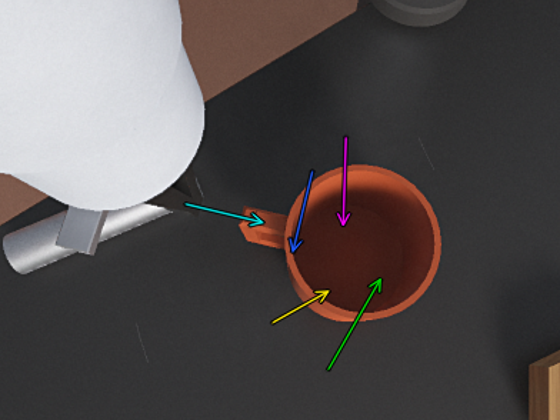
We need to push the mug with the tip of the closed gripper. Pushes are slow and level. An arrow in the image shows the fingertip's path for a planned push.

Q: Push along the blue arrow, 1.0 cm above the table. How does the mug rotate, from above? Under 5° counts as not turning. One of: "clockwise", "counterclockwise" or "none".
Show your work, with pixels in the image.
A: The push goes from (312, 171) to (293, 251).
In the image, it goes mostly down.
The center of mass is at (343, 250). Projected to the push's height, it's at (340, 256).
The push's line passes left of the center of mass.
Pushing down, left of the center of mass, turns it counterclockwise.
Answer: counterclockwise
